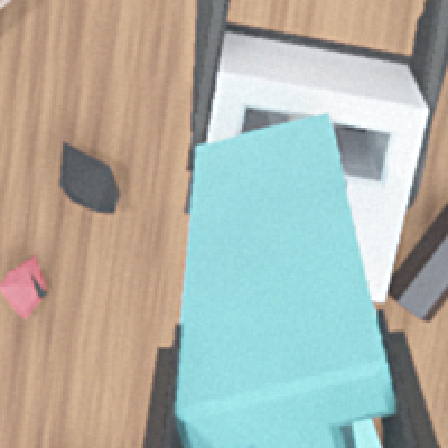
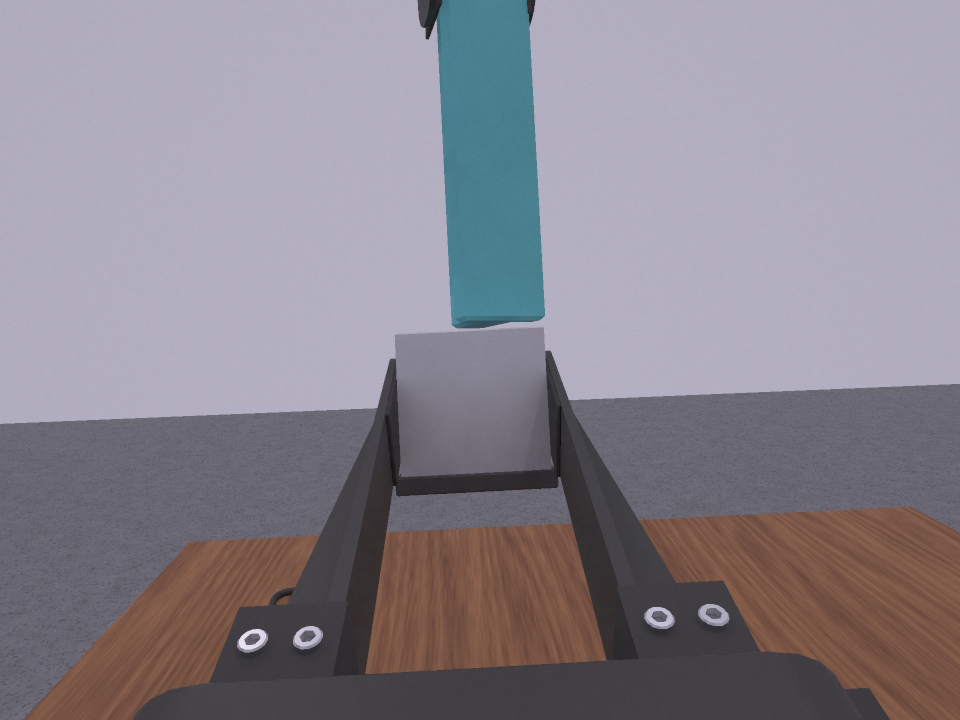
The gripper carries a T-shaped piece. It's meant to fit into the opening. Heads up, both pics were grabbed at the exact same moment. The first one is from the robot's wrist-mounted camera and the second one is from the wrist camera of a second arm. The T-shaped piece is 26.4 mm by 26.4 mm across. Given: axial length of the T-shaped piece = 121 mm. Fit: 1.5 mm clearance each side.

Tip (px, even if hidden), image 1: (279, 190)
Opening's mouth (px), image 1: (304, 191)
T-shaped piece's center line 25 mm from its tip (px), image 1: (282, 231)
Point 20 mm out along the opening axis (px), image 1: (309, 223)
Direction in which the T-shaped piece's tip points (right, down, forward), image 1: [-0.03, -0.38, 0.93]
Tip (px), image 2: (486, 324)
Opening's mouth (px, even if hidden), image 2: (469, 335)
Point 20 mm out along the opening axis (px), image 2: (466, 270)
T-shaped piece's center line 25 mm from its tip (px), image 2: (482, 244)
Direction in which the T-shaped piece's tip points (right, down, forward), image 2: [0.05, 1.00, -0.03]
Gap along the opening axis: 2.9 mm
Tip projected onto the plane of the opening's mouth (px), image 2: (486, 334)
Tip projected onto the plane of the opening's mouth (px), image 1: (278, 185)
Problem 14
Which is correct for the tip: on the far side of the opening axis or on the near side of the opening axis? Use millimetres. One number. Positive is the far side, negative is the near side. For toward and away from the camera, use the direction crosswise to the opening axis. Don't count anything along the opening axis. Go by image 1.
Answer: -1.8
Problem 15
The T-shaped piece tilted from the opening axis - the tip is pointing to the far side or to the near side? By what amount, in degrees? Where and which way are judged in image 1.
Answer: 0°
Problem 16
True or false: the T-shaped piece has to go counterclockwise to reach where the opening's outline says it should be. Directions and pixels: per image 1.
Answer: False.
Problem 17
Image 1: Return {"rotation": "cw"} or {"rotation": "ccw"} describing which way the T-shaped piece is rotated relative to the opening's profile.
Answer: {"rotation": "ccw"}
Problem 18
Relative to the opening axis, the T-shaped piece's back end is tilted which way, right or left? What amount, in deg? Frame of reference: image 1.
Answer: 0°
